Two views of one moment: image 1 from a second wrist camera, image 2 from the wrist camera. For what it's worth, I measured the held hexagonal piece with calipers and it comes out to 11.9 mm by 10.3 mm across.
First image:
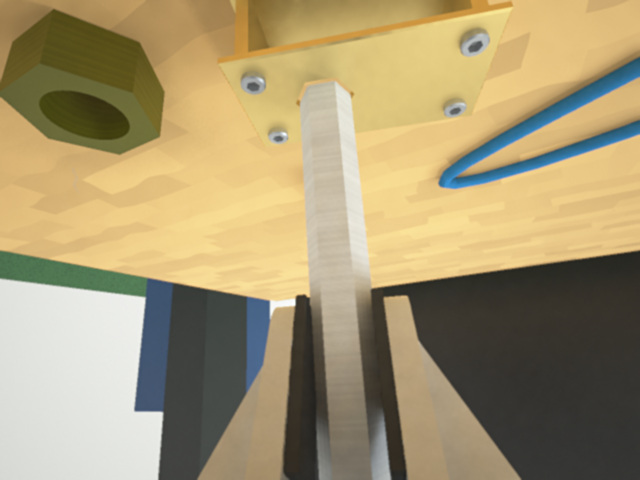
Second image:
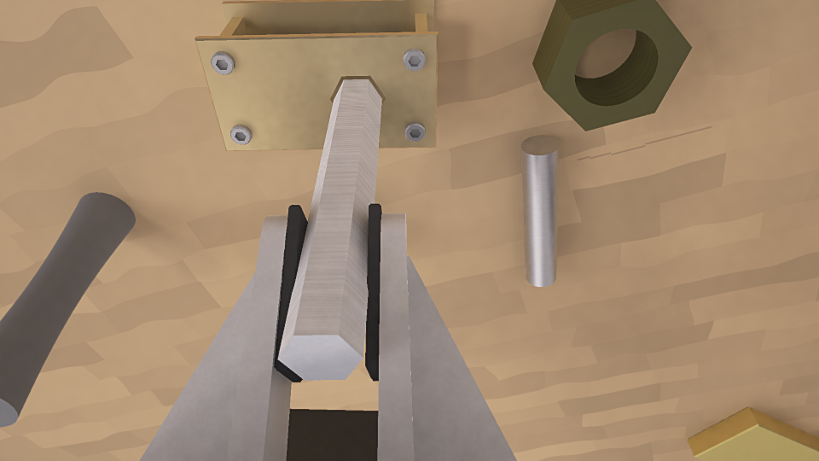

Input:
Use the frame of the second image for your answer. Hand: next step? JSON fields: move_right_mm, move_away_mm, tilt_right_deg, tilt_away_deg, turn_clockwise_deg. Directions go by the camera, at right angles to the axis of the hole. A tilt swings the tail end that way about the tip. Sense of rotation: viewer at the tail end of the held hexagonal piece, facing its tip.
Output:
{"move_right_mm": 0.0, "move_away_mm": 0.0, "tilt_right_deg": 0, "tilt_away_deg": 0, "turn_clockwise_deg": 0}
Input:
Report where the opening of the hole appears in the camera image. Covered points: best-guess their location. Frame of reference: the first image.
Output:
[324, 98]
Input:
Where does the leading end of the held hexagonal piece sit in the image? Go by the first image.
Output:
[324, 99]
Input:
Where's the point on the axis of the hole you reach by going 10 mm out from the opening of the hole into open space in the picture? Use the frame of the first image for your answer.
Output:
[327, 135]
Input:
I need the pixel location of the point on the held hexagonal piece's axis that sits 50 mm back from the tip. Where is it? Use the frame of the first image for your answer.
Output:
[342, 320]
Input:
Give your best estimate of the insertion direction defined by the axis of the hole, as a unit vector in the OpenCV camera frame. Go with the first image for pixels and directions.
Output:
[-0.06, -0.94, 0.32]
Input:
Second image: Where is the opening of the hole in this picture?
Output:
[357, 98]
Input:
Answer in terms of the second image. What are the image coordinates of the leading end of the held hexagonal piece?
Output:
[357, 99]
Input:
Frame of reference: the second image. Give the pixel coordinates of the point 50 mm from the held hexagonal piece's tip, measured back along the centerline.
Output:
[338, 232]
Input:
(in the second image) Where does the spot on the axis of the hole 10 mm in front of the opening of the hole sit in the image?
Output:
[355, 119]
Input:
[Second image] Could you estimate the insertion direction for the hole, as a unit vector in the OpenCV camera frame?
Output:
[-0.01, -0.65, 0.76]
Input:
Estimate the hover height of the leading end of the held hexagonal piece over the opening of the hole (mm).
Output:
0 mm
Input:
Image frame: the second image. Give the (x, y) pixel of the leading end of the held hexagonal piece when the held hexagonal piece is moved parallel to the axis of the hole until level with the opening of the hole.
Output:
[357, 98]
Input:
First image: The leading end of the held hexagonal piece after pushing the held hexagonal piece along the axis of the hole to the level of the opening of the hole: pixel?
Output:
[324, 98]
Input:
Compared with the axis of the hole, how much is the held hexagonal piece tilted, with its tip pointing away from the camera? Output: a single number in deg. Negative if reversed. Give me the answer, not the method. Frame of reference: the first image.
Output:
0
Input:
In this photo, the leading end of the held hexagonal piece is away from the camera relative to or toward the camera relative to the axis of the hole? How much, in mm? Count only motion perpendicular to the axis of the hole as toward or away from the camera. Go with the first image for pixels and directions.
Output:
0 mm
